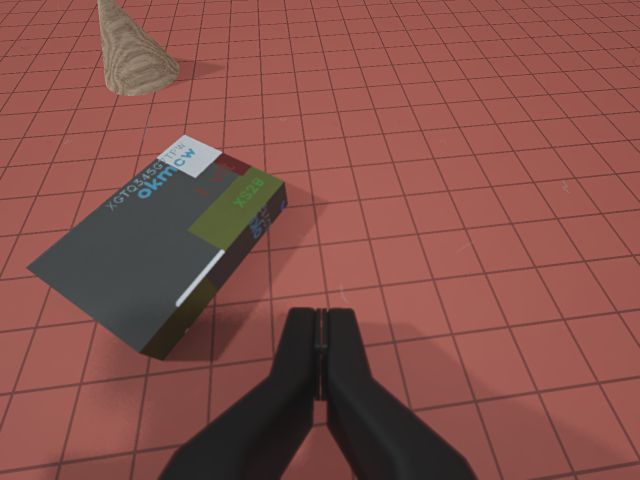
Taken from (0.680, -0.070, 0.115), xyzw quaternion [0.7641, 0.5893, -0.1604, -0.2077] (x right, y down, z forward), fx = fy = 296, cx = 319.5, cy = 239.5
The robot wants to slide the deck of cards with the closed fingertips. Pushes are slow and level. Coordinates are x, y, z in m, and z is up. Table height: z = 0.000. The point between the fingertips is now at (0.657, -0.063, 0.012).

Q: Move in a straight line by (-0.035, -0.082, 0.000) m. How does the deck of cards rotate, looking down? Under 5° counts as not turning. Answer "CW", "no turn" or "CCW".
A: CW
